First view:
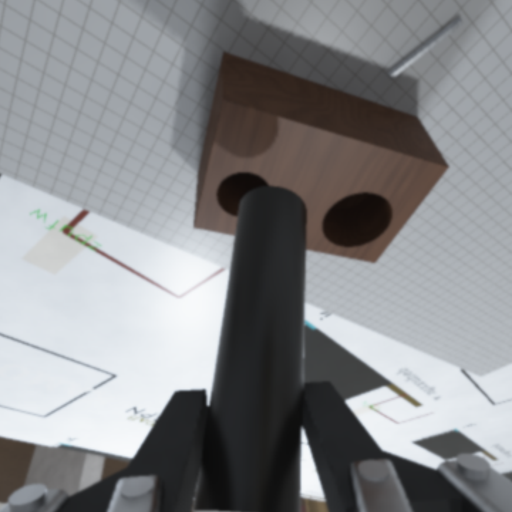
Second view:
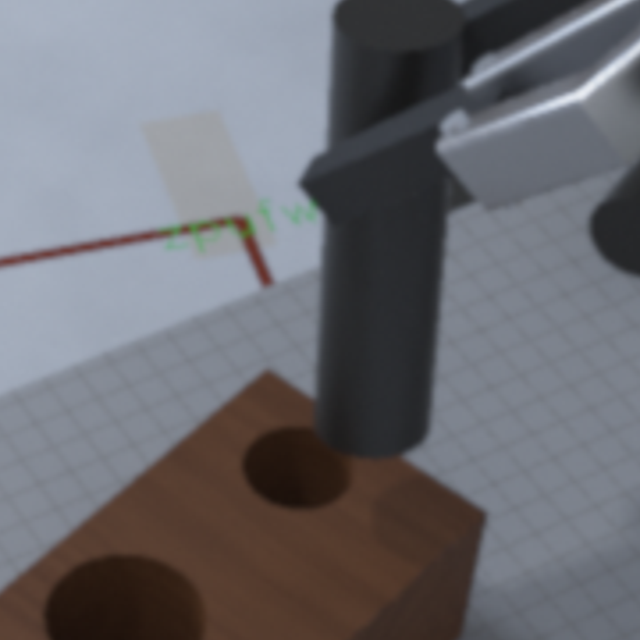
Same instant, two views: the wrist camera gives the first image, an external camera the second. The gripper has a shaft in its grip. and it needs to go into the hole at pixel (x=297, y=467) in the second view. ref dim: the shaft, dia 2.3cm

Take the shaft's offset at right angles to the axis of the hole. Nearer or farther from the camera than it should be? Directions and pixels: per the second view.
nearer

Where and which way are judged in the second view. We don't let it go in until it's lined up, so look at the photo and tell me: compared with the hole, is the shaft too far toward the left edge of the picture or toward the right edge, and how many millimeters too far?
Toward the right edge, 13.4 mm

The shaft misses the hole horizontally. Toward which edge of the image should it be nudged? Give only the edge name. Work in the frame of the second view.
left

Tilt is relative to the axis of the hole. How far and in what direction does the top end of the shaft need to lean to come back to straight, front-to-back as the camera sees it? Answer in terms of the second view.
9° toward the camera

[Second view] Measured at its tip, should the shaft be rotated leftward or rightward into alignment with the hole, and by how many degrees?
Leftward, 4°
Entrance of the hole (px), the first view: (244, 196)
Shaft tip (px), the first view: (272, 212)
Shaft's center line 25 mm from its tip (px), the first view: (267, 272)
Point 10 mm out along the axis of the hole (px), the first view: (245, 211)
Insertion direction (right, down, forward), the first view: [-0.07, -0.78, 0.62]
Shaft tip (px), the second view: (372, 422)
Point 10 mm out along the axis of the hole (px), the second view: (301, 435)
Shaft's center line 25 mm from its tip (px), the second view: (378, 318)
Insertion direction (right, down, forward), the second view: [0.00, 0.61, 0.79]
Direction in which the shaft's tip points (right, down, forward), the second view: [0.04, 0.73, 0.68]
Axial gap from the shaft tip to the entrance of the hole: 31.6 mm
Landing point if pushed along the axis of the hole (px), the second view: (356, 525)
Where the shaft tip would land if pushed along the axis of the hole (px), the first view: (266, 159)
